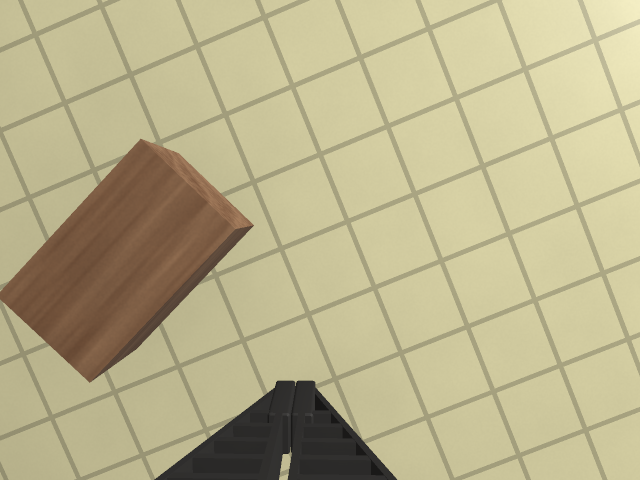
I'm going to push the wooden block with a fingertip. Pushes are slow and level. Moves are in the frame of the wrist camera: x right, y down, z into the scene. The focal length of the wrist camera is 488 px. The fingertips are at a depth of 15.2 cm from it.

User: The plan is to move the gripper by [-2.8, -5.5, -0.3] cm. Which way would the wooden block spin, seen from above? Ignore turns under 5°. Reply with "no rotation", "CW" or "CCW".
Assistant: CCW
